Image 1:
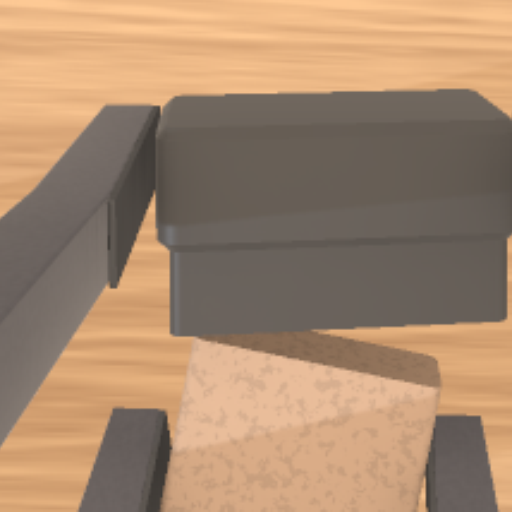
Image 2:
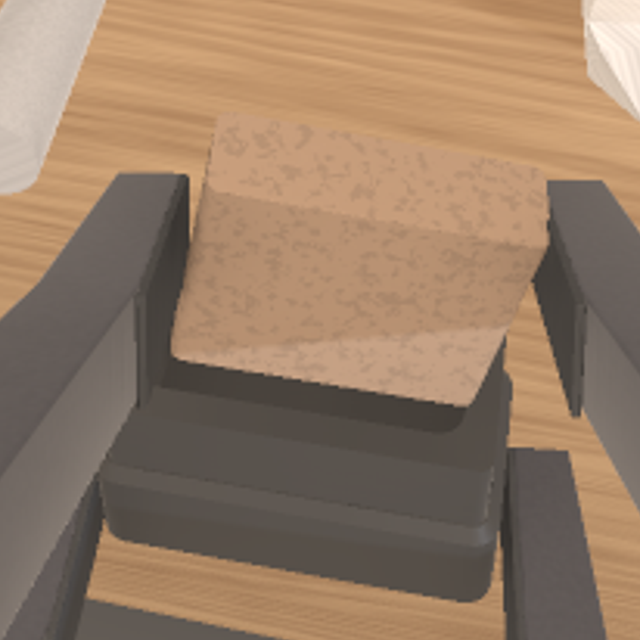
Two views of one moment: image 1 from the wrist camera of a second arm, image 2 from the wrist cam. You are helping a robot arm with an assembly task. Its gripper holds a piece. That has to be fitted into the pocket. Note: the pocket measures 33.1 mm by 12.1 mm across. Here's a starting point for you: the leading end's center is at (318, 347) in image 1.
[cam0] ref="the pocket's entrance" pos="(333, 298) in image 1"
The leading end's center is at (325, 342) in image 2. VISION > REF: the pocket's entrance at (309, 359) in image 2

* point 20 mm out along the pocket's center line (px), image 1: (333, 455)
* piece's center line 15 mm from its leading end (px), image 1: (295, 466)
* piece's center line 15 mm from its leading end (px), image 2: (357, 250)
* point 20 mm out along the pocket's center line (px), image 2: (307, 232)
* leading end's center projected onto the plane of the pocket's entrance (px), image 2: (325, 374)
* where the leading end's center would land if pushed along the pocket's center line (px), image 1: (318, 303)
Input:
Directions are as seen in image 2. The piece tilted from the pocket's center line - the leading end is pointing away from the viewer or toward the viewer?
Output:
away
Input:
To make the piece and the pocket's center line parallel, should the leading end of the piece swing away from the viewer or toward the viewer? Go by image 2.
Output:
toward
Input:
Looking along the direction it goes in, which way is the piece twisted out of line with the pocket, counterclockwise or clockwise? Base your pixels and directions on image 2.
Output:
It's twisted 7° counterclockwise out of line.
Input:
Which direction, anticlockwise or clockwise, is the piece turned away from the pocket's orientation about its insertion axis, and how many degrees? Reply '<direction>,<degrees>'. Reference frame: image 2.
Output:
anticlockwise,7
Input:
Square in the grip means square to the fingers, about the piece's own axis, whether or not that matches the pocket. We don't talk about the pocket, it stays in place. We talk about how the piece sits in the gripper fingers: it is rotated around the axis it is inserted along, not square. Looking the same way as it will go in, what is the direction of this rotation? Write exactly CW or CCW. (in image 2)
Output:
CW
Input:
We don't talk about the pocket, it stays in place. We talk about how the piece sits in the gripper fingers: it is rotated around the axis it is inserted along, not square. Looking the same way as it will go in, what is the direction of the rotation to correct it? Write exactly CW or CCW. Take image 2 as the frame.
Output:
CCW
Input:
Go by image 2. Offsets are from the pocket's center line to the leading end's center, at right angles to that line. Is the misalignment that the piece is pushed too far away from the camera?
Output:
No
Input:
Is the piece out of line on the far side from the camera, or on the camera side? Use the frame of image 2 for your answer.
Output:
On the camera side, 1.8 mm.
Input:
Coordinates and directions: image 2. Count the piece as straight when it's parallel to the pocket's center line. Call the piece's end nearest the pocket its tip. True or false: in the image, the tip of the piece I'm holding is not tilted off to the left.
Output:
False
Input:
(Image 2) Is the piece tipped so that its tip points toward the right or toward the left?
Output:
Its tip points toward the left.
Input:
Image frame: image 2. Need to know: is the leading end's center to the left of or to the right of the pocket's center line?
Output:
right
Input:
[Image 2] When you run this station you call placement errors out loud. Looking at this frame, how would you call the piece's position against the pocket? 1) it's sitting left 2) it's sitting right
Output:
2
